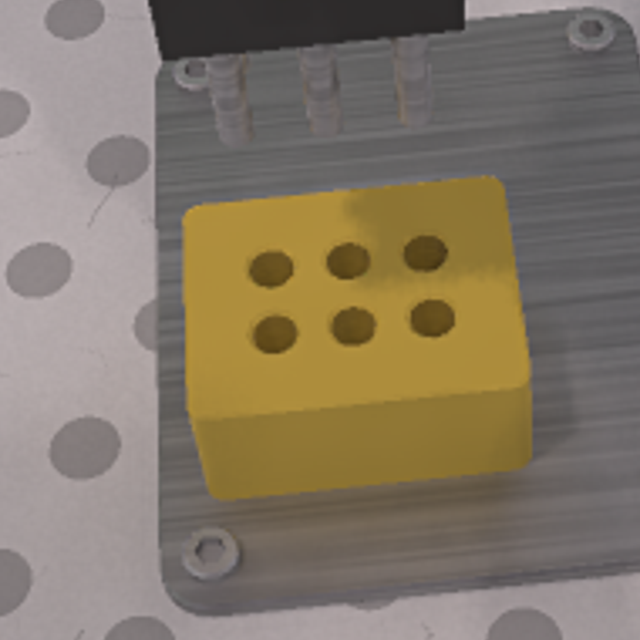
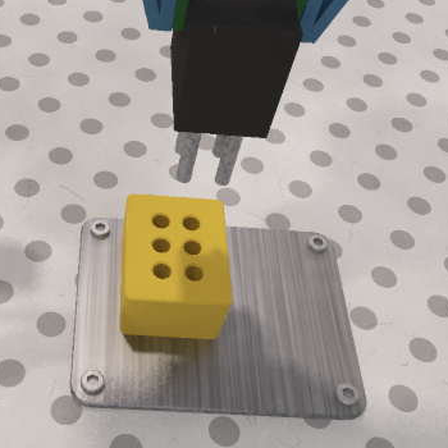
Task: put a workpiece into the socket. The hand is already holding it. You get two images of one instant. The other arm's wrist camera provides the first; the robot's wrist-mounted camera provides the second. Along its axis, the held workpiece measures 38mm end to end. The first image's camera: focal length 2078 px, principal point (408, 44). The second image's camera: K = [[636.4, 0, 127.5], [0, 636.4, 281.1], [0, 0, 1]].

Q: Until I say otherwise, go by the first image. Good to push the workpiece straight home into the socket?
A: Yes. It's lined up and straight, so push it straight in.
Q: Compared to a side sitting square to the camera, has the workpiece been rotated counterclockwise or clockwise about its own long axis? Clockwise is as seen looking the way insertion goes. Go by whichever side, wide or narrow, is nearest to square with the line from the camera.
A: Clockwise
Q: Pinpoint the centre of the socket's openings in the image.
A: (350, 290)
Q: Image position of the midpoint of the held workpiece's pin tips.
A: (323, 90)
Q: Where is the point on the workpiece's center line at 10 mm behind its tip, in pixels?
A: (314, 17)
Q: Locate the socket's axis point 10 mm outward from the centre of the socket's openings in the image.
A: (343, 234)
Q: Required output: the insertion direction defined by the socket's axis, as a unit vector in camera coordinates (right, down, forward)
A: [0.05, 0.65, 0.76]
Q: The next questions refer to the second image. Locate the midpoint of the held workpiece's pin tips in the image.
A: (200, 151)
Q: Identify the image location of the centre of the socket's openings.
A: (177, 245)
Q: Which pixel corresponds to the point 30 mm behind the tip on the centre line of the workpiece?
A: (231, 24)
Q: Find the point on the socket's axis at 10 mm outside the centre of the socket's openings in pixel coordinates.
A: (183, 220)
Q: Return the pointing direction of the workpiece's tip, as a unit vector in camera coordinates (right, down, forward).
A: [-0.09, 0.57, 0.82]
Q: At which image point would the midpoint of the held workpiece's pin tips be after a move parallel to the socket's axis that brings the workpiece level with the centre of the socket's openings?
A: (177, 245)
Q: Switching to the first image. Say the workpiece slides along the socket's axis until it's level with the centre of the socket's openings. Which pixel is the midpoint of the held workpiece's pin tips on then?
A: (350, 290)
